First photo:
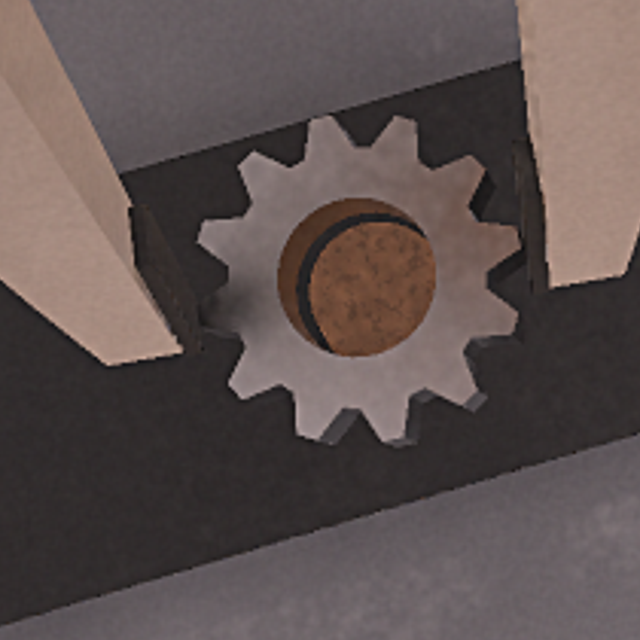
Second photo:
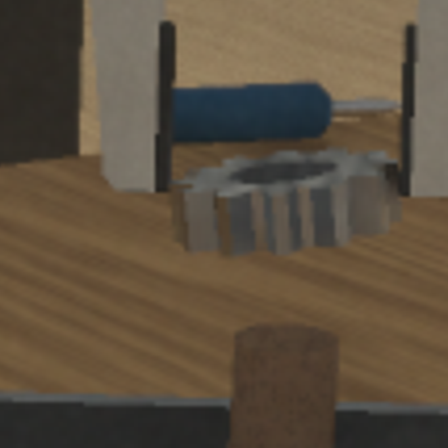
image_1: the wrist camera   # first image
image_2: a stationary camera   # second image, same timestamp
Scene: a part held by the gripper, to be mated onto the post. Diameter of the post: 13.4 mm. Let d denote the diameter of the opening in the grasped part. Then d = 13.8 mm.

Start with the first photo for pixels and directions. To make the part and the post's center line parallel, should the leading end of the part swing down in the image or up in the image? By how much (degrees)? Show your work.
Leading end at (372, 289)
10 mm back along its center line: (350, 272)
If it were straight, that would be at (368, 274)
The difference has a component of 2.0 px up in the image
At about 11.84 px/mm, that's 2.0 / 11.84 = 0.2 mm
Its top leans asin(0.2 / 10) = 1° that way, so its leading end points down in the image
Answer: 1° up
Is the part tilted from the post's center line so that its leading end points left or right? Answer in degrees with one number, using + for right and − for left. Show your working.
Leading end at (372, 289)
10 mm back along its center line: (350, 272)
If it were straight, that would be at (368, 274)
The difference has a component of 18.0 px left
At about 11.96 px/mm, that's 18.0 / 11.96 = 1.5 mm
Its top leans asin(1.5 / 10) = 9° that way, so its leading end points right
Answer: 9
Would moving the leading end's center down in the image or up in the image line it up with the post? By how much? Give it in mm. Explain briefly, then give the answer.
Leading end at (372, 289), post at (379, 291)
Gap along the axis ≈ 14.2 mm
Pushed straight on, it lands at (376, 306)
Its miss has a component of 15.5 px down in the image
Scale that way ≈ 10.43 px/mm
Offset = 15.5 / 10.43 = 1.5 mm
Answer: 1.5 mm up
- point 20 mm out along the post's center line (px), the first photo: (373, 263)
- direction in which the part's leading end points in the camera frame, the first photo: [0.09, 0.09, 0.99]
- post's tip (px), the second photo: (287, 338)
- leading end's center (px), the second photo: (288, 231)
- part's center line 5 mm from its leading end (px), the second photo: (284, 191)
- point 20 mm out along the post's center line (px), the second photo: (295, 183)
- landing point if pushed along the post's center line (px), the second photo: (282, 341)
